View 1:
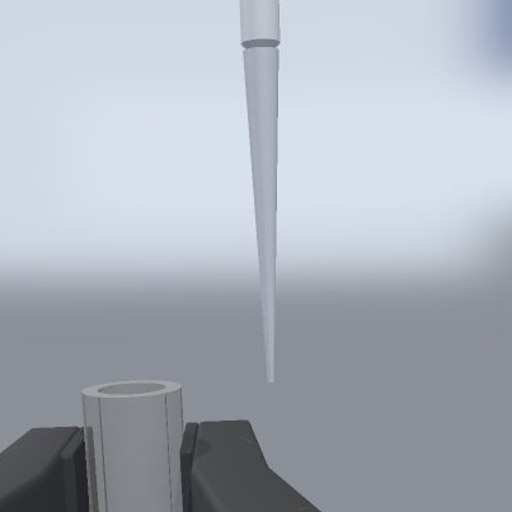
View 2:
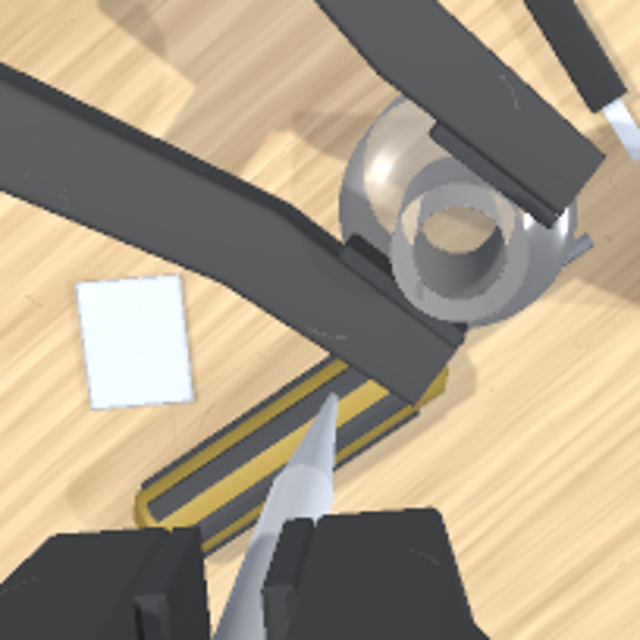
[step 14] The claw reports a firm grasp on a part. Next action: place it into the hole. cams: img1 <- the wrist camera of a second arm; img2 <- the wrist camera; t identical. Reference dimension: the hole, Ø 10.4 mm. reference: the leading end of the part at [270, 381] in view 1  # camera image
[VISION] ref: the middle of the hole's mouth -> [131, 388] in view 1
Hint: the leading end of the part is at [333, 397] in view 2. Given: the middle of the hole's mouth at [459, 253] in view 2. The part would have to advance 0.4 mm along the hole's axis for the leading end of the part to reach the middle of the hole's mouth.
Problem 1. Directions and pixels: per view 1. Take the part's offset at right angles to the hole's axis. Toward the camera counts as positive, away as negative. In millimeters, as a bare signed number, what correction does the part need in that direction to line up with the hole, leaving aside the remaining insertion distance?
-2.4

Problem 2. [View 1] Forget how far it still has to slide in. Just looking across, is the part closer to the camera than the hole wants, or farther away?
closer
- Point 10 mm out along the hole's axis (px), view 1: [127, 323]
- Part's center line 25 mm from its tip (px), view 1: [265, 214]
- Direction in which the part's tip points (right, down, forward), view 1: [0.04, 0.98, 0.18]
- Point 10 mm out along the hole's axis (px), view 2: [459, 263]
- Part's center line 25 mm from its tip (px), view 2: [319, 442]
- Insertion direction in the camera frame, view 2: [-0.01, -0.22, 0.98]
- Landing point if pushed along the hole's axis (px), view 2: [333, 397]
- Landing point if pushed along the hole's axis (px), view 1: [271, 384]

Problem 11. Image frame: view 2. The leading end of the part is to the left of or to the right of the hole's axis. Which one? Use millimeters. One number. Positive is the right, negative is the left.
-14.2
